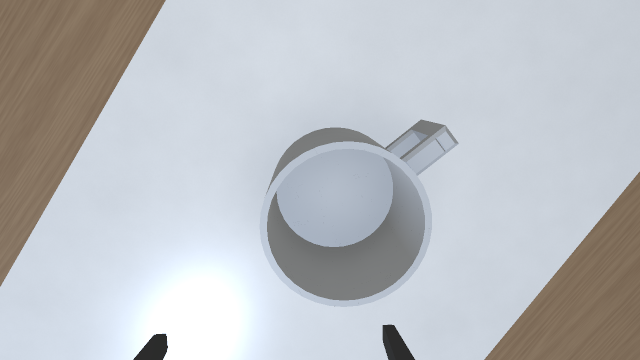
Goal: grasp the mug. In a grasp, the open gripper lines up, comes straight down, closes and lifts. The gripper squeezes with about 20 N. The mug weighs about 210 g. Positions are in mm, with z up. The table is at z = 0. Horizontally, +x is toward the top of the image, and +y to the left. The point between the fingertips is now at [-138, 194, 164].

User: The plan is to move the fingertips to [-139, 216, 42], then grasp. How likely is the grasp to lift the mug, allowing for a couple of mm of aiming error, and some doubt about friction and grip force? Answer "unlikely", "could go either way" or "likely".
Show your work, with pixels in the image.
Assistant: Open fingertips: [196, 219] and [305, 215]
Their height above the table: 42 mm
Way in: clear.
The fingers overlap it by 37 mm from their tips.
Width at the pads: 3 mm
Once gripped, the pads press on it head-on.
Weight: about 210 g
Center of mass: [346, 197], 45 mm horizontally from the middle of where it's gripped
The pads can hold that.
Answer: likely

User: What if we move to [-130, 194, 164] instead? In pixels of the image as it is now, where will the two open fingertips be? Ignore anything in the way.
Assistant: [165, 314] and [383, 306]

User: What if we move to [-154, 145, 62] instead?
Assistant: [322, 255] and [436, 251]

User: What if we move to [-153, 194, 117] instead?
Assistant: [206, 307] and [360, 301]
